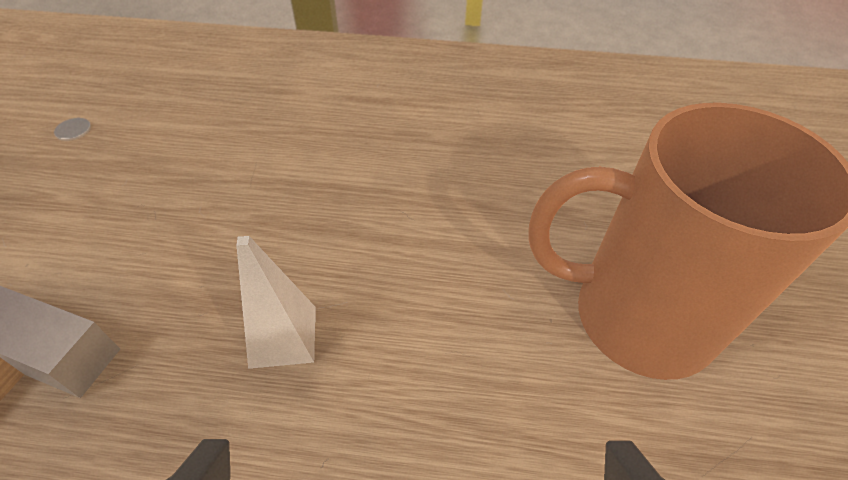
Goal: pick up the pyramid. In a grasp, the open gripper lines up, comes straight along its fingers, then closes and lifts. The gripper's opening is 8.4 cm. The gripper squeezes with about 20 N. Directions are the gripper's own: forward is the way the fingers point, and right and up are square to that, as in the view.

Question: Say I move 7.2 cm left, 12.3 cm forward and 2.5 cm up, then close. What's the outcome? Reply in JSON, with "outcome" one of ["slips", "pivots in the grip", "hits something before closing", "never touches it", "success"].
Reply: {"outcome": "success"}

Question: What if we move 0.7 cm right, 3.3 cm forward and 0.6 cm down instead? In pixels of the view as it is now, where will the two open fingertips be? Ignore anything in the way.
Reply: (296, 419) and (585, 420)

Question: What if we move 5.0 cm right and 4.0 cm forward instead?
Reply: (444, 389) and (721, 391)

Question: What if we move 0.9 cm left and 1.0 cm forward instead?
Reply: (207, 437) and (552, 438)
